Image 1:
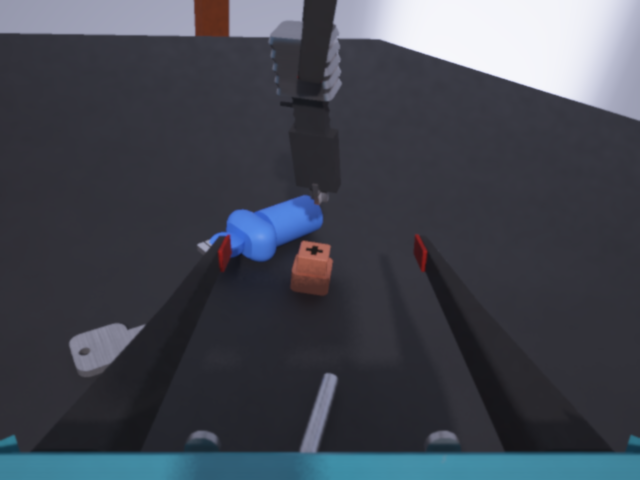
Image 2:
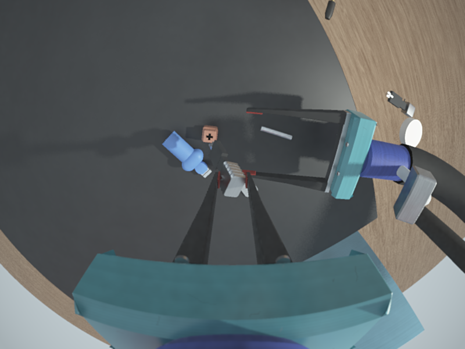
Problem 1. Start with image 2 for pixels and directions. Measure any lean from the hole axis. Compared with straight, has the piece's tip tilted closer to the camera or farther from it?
Closer to the camera.
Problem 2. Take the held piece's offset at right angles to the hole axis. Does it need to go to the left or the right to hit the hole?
left
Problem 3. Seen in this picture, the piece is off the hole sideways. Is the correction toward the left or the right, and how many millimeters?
Toward the left, 4 mm
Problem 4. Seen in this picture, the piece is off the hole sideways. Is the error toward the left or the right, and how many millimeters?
Toward the right, 4 mm
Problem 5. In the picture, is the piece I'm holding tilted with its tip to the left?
Yes
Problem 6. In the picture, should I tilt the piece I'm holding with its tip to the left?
No
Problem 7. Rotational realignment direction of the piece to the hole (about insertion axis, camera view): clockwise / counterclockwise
counterclockwise
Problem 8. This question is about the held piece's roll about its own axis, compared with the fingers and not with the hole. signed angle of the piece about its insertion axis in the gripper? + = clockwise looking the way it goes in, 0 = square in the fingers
+24°
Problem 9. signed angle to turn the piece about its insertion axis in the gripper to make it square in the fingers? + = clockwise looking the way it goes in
-24°
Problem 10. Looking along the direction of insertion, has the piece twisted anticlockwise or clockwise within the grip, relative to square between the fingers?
clockwise
